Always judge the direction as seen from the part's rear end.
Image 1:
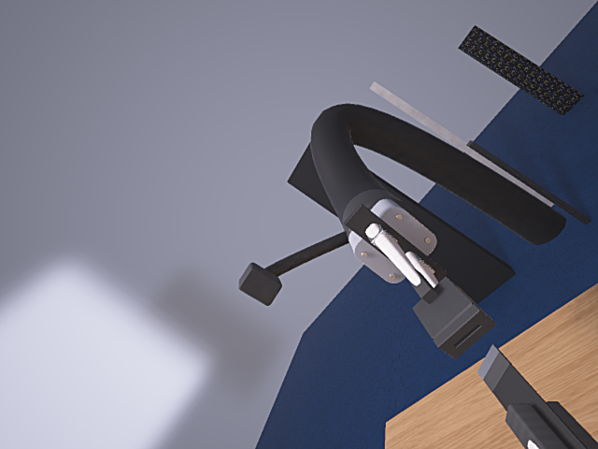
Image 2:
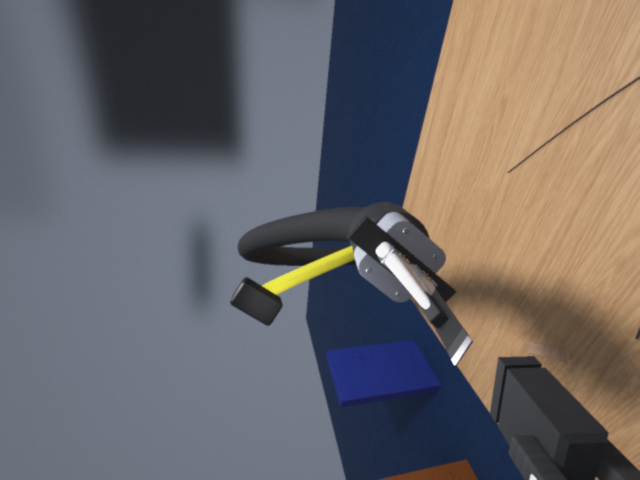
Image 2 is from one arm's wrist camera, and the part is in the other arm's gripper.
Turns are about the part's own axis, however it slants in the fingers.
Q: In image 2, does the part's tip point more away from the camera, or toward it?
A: Toward

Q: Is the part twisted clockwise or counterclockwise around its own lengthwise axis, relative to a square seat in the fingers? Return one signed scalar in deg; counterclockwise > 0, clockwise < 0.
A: -17

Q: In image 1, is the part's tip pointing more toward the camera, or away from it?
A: Away
